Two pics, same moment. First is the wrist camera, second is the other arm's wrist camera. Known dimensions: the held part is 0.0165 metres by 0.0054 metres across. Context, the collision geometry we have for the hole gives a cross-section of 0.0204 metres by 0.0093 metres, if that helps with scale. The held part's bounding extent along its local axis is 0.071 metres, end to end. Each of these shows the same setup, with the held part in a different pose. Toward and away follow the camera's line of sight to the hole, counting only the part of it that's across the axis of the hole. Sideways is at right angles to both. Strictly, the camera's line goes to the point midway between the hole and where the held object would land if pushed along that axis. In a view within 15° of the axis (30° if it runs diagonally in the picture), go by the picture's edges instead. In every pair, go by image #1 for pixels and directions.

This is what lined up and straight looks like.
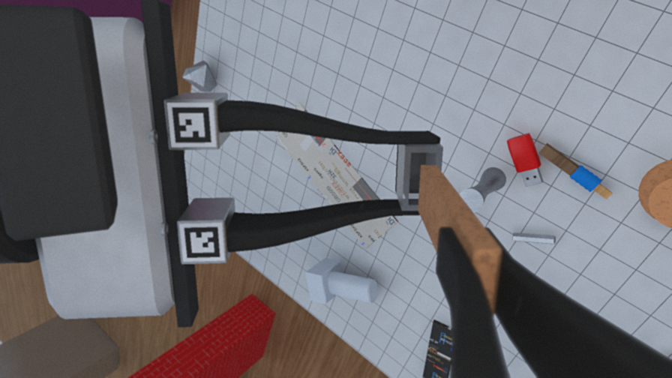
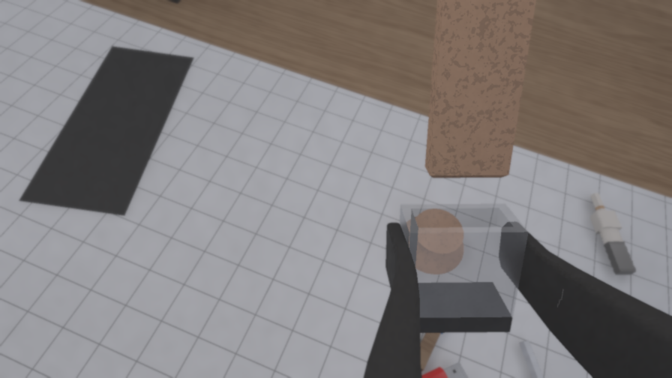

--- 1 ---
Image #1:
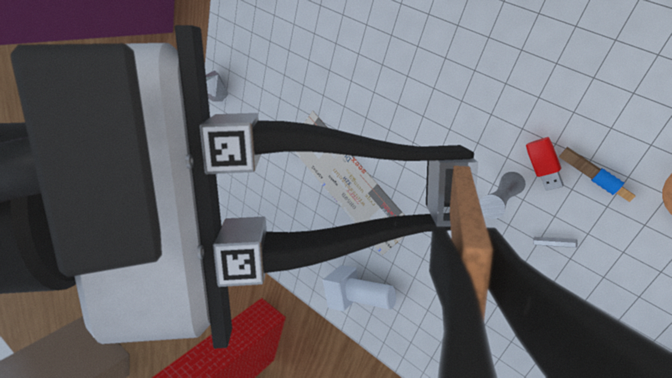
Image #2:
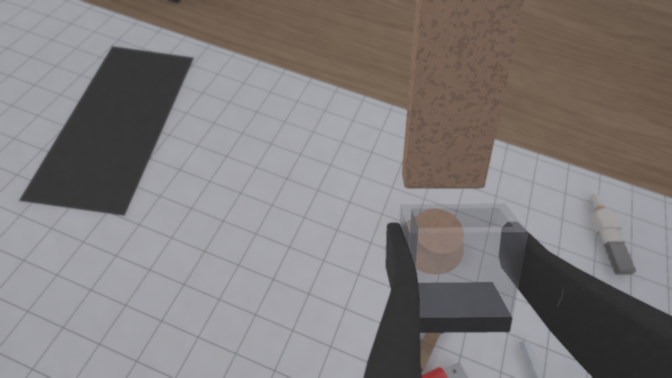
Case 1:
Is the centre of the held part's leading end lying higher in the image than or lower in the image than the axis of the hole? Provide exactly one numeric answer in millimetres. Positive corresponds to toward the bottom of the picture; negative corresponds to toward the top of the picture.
-5.3
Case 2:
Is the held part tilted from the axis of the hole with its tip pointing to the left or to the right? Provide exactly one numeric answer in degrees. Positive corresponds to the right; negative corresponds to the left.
11
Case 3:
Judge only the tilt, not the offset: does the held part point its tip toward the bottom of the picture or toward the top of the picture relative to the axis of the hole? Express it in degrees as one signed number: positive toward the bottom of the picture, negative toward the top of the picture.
0
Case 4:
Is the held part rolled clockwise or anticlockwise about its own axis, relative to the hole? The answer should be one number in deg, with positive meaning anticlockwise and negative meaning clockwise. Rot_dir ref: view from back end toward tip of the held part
-2
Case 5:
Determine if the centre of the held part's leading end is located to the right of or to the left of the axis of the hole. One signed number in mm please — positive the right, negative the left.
-1.6
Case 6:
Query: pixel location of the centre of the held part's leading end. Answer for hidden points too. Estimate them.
(459, 188)
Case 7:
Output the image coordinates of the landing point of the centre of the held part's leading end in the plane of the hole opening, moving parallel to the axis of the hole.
(453, 181)

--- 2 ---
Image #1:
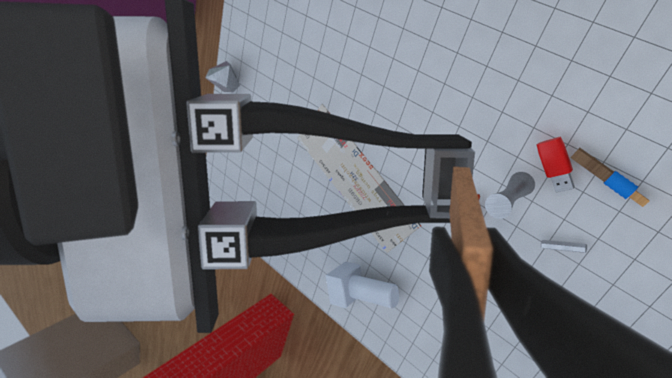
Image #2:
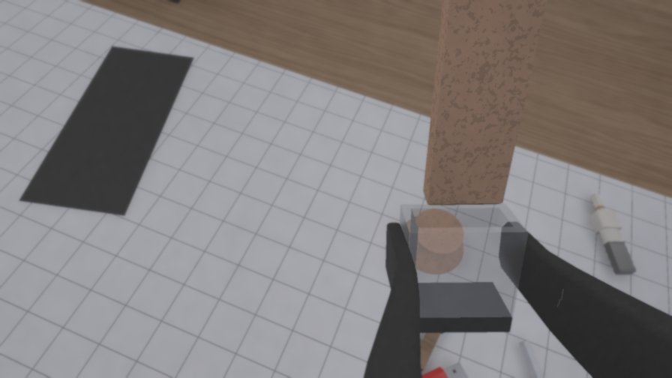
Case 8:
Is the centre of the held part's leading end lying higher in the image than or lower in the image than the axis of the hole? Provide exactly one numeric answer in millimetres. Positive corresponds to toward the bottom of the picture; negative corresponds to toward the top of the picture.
0.4
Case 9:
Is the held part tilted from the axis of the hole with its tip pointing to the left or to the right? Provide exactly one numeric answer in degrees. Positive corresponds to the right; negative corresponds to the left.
8
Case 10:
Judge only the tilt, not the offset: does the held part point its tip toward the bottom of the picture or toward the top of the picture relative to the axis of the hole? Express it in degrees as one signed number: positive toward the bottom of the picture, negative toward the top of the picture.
0
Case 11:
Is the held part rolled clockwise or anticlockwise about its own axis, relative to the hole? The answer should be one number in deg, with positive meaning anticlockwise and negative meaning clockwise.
0
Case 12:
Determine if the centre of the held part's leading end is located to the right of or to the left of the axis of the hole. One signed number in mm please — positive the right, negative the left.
2.0
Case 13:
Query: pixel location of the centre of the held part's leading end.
(459, 189)
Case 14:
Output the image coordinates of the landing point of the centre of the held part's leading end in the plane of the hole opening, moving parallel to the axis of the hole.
(457, 186)

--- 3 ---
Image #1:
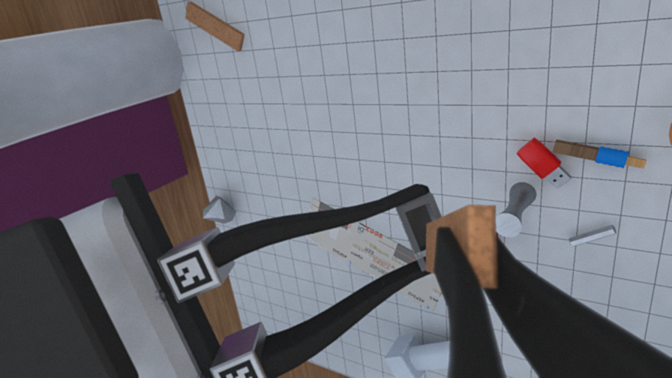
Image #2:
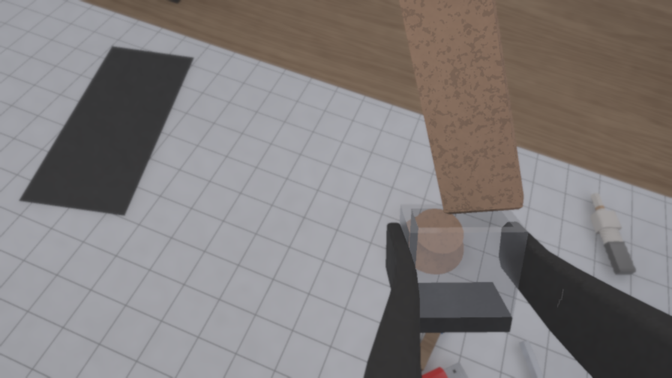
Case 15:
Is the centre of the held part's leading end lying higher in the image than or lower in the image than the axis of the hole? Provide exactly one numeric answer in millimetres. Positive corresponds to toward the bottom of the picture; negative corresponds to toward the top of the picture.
4.6
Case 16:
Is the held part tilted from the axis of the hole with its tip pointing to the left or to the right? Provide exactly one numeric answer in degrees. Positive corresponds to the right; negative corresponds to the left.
2
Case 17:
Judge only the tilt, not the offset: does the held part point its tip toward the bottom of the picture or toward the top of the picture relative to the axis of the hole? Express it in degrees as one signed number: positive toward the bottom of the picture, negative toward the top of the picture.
15
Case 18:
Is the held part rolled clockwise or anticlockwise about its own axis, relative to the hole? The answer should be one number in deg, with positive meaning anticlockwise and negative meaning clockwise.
-24
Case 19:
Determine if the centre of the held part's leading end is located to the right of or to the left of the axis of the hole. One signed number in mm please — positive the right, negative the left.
2.0
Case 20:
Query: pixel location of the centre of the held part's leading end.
(433, 247)
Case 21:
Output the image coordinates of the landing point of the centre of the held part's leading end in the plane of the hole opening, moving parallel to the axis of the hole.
(432, 245)
